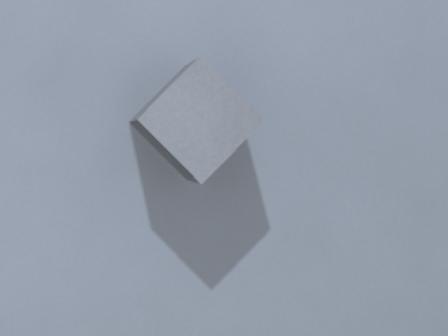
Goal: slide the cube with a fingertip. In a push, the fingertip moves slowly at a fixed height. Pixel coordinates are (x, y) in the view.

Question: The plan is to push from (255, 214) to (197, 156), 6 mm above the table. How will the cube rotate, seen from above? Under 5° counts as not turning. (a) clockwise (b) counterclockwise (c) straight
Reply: a
